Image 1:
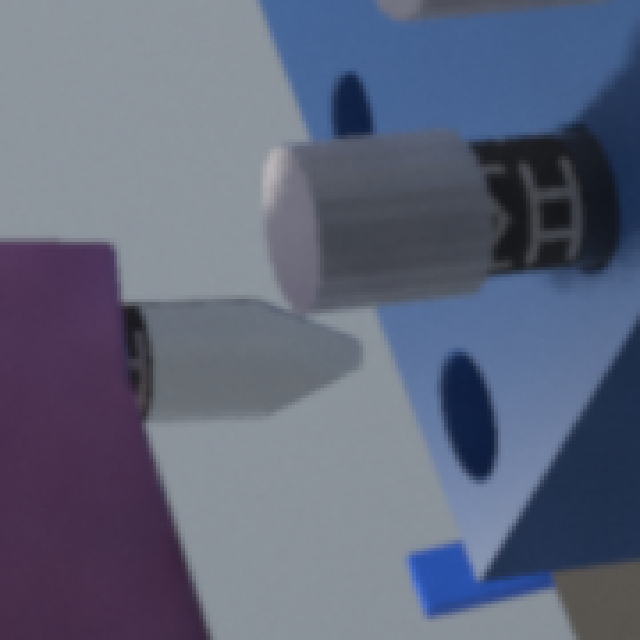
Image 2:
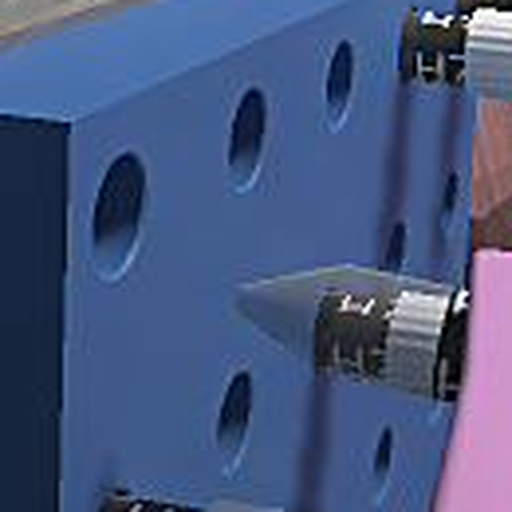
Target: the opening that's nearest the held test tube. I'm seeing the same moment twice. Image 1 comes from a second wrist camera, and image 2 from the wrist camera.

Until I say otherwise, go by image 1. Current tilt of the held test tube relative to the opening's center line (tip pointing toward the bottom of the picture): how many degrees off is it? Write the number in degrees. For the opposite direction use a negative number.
4.0

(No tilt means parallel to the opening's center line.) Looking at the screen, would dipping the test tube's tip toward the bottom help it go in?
No

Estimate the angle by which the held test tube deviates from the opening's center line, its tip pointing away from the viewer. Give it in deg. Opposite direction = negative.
3.0

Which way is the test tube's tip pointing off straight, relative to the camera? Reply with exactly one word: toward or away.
away

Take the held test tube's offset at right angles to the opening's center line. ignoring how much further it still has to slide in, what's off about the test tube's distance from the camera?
it's too close

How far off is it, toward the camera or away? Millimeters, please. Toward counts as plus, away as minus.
+5 mm
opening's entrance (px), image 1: [467, 415]
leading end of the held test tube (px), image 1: [357, 353]
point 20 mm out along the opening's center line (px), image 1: [268, 440]
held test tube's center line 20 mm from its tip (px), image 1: [152, 362]
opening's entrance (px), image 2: [120, 216]
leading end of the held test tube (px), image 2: [240, 298]
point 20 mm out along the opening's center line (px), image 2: [310, 242]
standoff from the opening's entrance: 12 mm
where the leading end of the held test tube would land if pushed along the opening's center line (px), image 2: [133, 282]
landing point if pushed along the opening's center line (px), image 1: [475, 338]

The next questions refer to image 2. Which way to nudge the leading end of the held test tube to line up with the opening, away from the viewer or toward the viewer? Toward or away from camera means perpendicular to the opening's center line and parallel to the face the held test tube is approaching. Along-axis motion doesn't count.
toward

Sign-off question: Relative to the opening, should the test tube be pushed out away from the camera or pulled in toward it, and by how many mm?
In toward the camera, 6 mm
